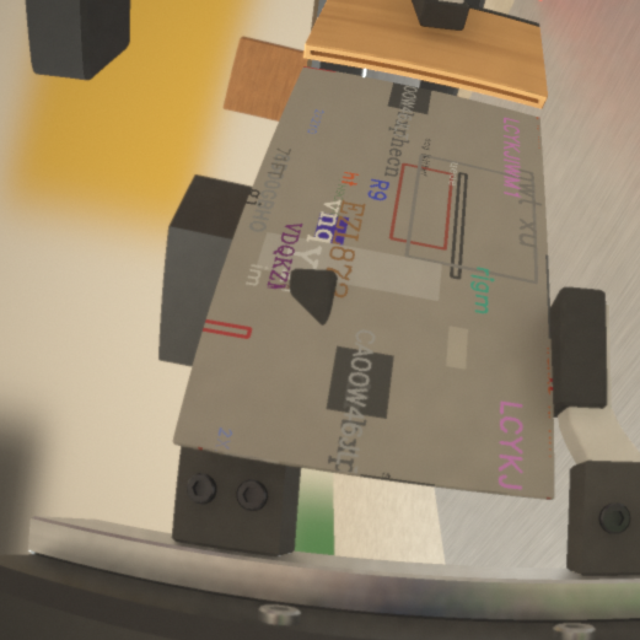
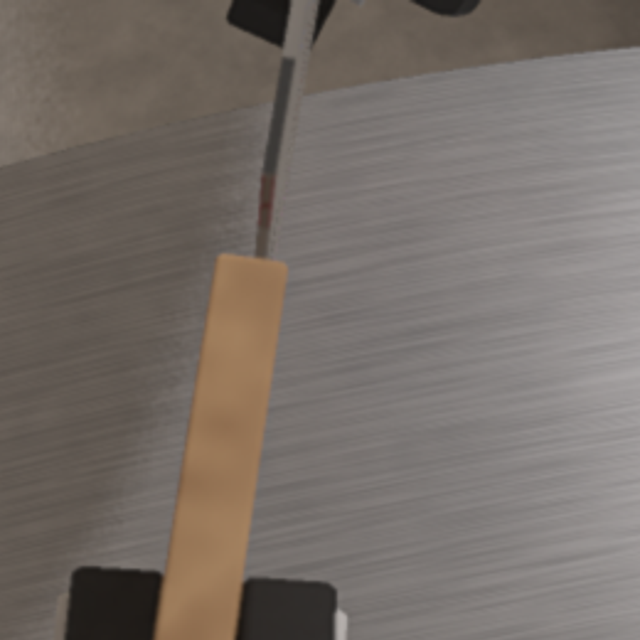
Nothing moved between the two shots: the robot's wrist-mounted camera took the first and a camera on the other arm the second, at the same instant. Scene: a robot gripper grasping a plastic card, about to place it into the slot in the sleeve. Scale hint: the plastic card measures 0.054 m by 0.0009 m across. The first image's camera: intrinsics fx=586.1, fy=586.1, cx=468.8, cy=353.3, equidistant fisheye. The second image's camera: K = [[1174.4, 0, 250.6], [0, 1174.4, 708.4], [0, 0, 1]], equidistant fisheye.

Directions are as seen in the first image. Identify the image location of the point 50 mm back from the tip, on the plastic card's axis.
(394, 264)

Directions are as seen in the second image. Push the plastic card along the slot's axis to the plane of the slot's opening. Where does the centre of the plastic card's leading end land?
(242, 404)

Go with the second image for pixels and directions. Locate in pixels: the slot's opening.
(241, 405)

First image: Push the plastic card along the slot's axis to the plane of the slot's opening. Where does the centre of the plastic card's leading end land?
(425, 74)

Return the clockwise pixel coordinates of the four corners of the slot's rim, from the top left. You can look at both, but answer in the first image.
(314, 50), (536, 98), (534, 102), (314, 55)

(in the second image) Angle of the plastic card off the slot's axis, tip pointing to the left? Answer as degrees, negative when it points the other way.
0

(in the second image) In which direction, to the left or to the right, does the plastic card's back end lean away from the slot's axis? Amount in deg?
0°

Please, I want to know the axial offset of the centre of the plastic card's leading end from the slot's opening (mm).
6.6 mm

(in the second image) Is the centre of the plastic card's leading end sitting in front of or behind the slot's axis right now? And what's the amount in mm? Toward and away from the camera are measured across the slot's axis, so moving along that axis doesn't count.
In front, 0.2 mm

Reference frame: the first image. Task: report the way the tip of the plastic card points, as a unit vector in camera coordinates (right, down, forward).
[0.04, -0.87, 0.50]

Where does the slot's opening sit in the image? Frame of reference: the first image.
(426, 74)

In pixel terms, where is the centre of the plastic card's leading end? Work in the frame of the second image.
(253, 331)

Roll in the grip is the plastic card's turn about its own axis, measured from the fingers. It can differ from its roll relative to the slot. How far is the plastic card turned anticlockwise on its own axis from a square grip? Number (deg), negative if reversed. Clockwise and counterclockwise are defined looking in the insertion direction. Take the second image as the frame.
-11

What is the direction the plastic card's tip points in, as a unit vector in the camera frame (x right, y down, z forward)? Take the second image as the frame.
[-0.15, 0.99, -0.06]

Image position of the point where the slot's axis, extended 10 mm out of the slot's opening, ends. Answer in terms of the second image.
(258, 295)

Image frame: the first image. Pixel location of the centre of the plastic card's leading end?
(423, 89)

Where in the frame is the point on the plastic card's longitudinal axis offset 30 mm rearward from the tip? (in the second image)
(301, 44)

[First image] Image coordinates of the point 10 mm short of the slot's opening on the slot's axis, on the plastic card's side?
(422, 98)
